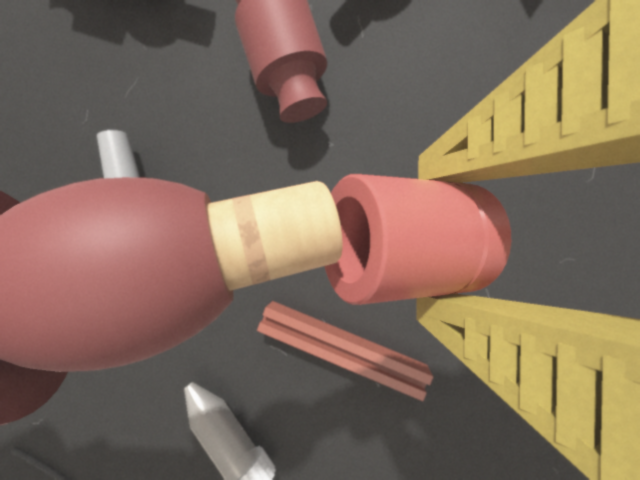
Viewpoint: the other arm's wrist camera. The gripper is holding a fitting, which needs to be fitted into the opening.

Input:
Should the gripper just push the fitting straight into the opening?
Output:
Not yet. Tilt the fitting's rear end 13° up in the image and 12° closer to the camera, pivoting on its tip. Move the fitting 0.003 m down in the image and 0.002 m closer to the camera. Then slide it straight in.
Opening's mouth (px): (346, 239)
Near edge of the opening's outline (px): (370, 240)
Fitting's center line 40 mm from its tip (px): (30, 291)
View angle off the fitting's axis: 76°
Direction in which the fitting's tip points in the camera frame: [0.95, -0.23, 0.20]
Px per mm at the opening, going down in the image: 6.7
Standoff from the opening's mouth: 0.002 m
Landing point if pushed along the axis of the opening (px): (339, 221)
